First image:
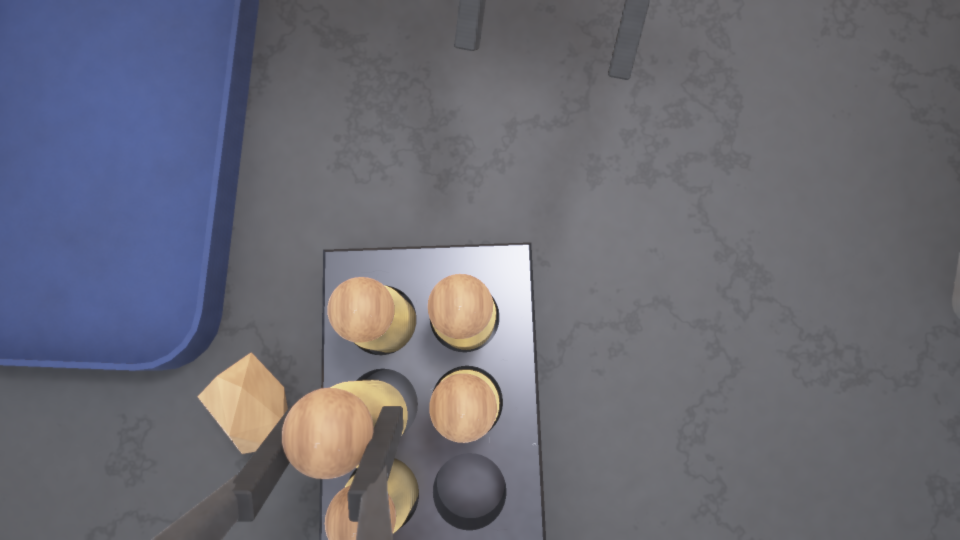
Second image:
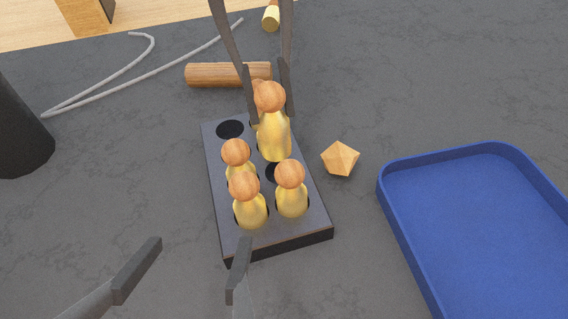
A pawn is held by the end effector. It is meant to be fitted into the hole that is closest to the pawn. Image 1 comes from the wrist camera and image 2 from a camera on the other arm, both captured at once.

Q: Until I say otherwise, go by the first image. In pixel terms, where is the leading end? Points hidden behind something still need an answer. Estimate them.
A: (372, 416)
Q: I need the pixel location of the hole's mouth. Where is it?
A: (381, 405)
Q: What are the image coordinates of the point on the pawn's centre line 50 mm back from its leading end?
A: (333, 430)
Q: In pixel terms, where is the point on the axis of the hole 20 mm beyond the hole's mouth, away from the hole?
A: (371, 408)
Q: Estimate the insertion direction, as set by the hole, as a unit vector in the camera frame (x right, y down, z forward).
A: [0.00, 0.17, 0.99]
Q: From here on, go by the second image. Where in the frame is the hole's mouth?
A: (281, 171)
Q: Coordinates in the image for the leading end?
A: (276, 150)
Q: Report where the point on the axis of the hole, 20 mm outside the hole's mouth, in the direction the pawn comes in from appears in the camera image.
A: (279, 156)
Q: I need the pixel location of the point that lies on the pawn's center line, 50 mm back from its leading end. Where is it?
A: (270, 102)
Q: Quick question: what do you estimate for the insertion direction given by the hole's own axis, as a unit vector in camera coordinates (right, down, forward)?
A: [0.07, 0.65, 0.76]
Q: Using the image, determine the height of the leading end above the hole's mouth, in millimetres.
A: 24 mm
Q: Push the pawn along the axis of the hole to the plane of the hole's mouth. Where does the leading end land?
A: (278, 169)
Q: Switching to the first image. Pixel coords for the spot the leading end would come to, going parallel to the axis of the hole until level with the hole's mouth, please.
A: (384, 411)
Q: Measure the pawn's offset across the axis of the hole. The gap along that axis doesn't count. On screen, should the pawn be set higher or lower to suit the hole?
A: higher
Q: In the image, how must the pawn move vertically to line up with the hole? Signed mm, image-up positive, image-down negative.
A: +2 mm
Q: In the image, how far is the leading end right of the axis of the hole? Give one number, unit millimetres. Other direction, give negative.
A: 1
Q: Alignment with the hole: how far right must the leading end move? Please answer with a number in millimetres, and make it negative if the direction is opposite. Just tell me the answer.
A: -1
